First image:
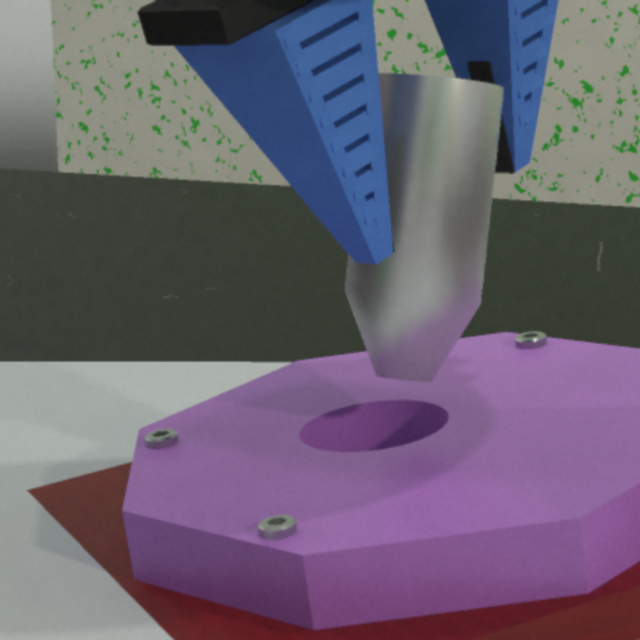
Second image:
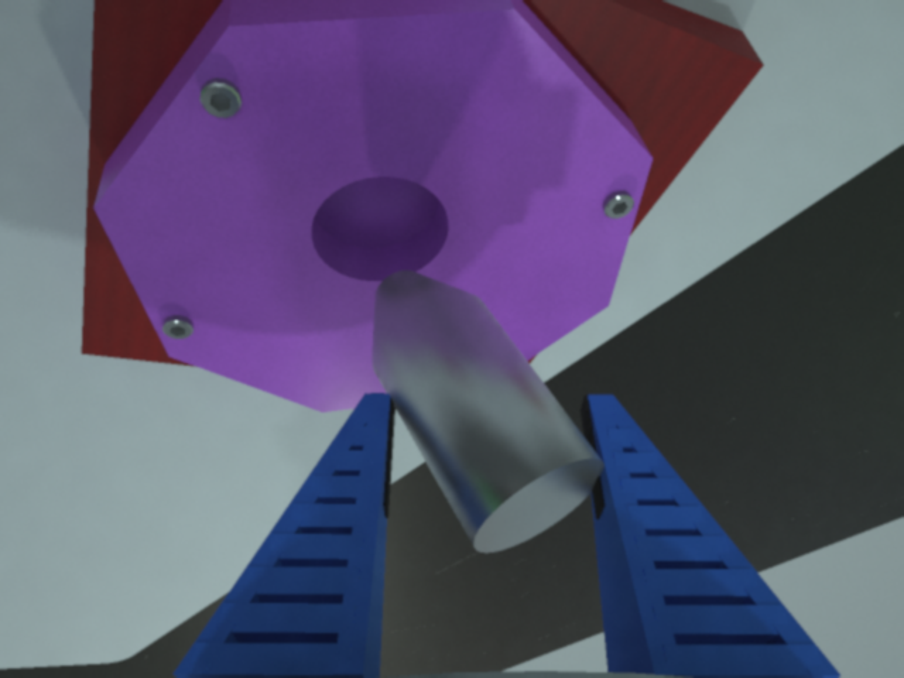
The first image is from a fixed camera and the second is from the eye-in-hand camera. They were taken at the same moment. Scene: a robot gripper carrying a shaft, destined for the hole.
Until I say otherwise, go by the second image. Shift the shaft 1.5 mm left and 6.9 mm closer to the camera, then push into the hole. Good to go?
No. Tilt the shaft's tail end 19° left, pivoting on its tip. Then make that move, and push it straight in.

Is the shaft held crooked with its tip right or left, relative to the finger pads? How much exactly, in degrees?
Left, 28°
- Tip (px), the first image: x=404, y=378
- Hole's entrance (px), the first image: x=373, y=425
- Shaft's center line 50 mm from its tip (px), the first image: x=434, y=83
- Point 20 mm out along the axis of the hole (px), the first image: x=358, y=315
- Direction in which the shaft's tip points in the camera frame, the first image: [-0.10, 0.99, 0.09]
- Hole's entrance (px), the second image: x=381, y=233
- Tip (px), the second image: x=397, y=289
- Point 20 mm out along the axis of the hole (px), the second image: x=392, y=310
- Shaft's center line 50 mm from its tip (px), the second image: x=539, y=505
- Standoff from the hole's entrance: 8.8 mm
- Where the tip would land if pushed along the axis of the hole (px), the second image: x=392, y=257
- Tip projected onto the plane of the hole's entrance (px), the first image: x=410, y=426

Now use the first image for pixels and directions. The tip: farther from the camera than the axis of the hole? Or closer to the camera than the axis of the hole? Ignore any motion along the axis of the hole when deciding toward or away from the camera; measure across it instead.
Closer

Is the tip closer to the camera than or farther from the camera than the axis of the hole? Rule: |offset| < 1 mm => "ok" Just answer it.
Closer
